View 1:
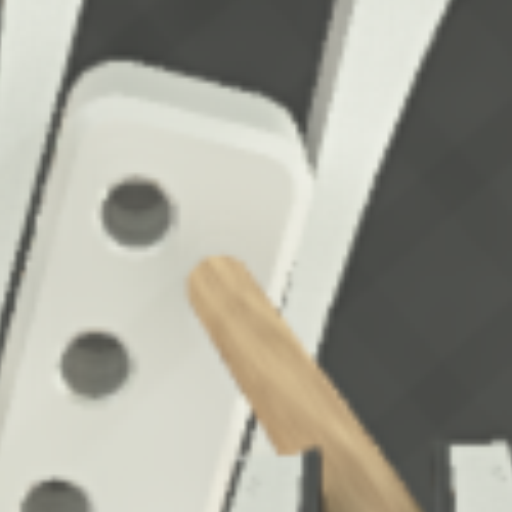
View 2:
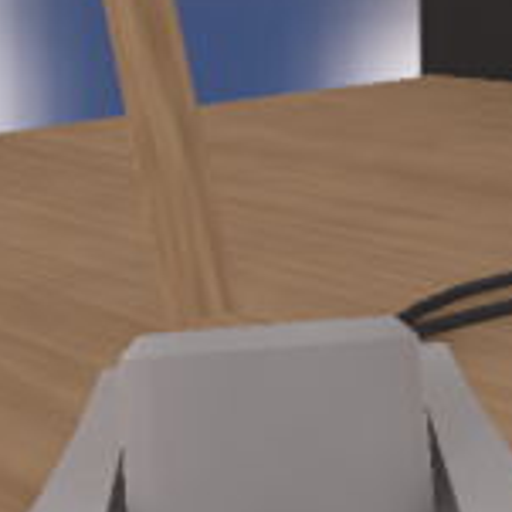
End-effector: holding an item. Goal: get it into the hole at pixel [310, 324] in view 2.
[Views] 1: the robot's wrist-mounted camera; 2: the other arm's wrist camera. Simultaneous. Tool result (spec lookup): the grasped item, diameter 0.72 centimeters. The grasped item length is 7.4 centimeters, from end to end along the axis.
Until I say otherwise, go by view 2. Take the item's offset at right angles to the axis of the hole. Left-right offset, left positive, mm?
10.3 mm
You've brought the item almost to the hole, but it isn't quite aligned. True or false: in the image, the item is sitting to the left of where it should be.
True
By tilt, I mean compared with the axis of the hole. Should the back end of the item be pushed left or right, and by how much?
Right, 8°
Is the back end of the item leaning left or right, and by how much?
Left, 8°
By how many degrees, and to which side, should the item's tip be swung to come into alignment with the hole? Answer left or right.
8 degrees, left
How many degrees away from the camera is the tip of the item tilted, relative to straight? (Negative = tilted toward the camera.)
3°
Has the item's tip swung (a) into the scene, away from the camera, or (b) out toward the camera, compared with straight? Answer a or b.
a
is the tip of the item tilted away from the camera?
yes
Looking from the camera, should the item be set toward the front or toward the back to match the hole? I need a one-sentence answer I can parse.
It should be set toward the front.
